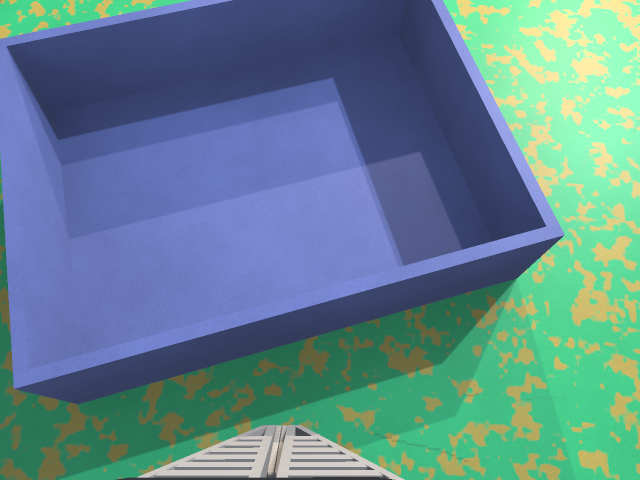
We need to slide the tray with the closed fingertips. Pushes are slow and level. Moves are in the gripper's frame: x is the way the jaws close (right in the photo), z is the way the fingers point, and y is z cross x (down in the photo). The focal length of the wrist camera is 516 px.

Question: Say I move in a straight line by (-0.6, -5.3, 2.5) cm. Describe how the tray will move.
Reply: It slides along with almost no turn.

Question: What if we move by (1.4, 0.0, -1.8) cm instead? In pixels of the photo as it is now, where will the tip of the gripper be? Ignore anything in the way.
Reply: (331, 460)

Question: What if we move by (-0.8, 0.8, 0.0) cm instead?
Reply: (256, 458)
